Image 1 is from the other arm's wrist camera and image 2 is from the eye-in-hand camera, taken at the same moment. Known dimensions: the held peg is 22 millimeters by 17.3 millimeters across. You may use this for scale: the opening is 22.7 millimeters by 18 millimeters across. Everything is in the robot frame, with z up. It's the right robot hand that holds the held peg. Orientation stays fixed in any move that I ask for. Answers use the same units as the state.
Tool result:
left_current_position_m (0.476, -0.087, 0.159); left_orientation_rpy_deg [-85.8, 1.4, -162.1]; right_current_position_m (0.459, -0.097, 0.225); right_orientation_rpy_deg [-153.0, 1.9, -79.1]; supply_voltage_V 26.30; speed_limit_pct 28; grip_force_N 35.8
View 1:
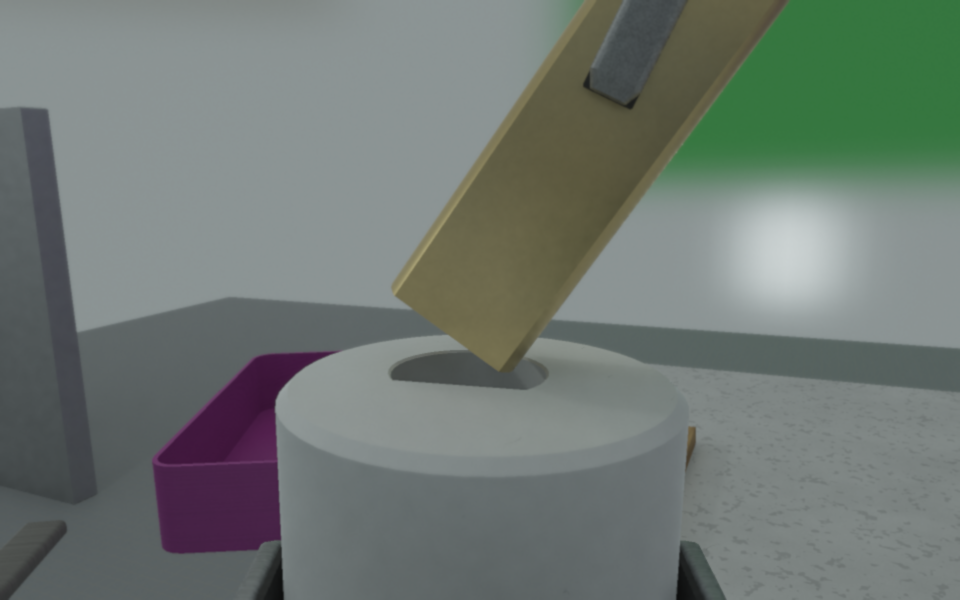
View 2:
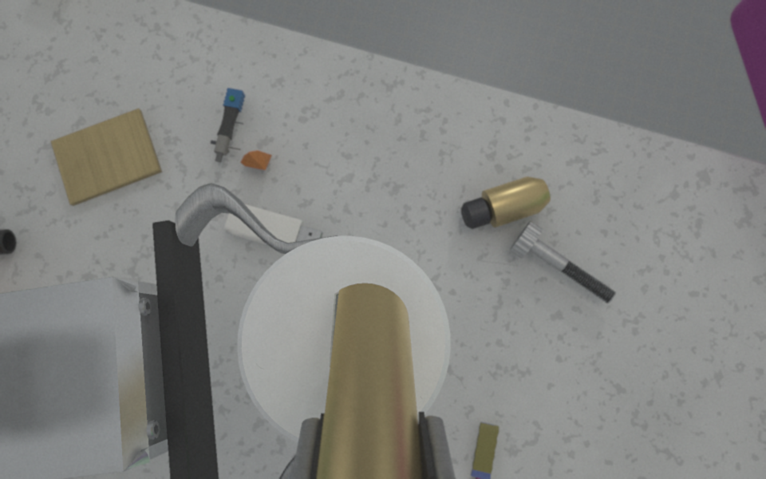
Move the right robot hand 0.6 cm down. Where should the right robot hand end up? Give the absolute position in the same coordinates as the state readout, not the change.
(0.459, -0.097, 0.219)
